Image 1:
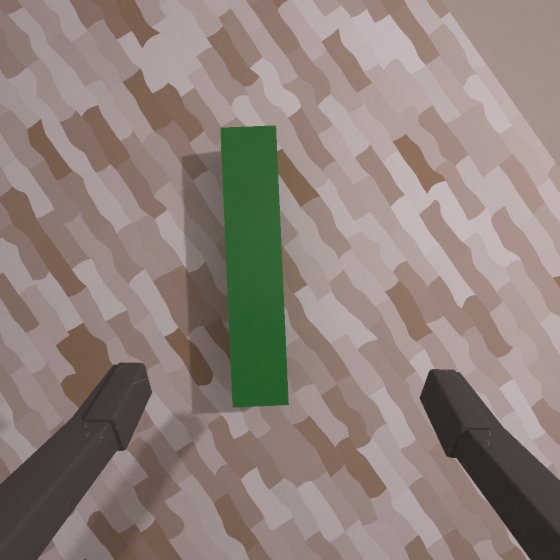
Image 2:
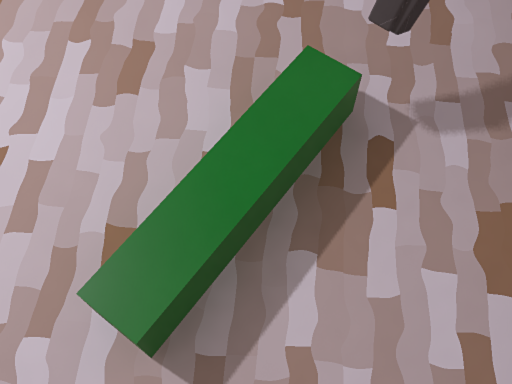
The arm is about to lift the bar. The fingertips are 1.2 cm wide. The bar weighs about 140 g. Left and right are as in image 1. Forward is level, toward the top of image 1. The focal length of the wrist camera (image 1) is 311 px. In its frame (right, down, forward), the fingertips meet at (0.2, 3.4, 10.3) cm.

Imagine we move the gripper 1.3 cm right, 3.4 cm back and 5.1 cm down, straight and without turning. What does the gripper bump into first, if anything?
Nothing

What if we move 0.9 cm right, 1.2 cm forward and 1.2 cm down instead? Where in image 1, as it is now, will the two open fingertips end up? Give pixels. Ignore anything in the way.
(188, 335) and (432, 341)

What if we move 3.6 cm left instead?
(39, 378) and (315, 384)
